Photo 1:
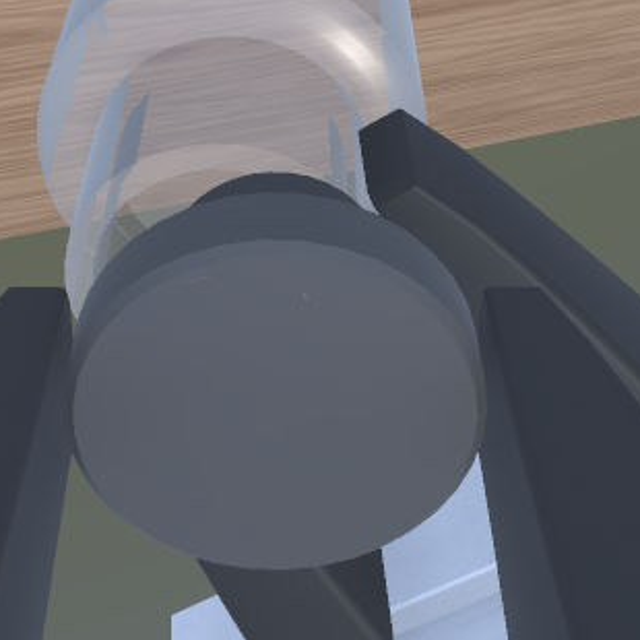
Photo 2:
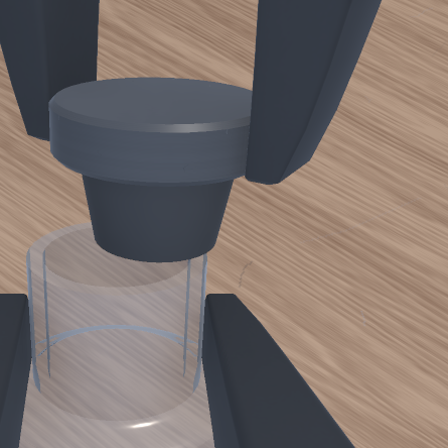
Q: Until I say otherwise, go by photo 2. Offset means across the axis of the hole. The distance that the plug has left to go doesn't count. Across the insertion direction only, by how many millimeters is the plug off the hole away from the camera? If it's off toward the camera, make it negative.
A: +1 mm

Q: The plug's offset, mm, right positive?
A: 7 mm

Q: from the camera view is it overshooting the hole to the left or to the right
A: to the right

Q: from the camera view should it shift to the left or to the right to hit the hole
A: to the left
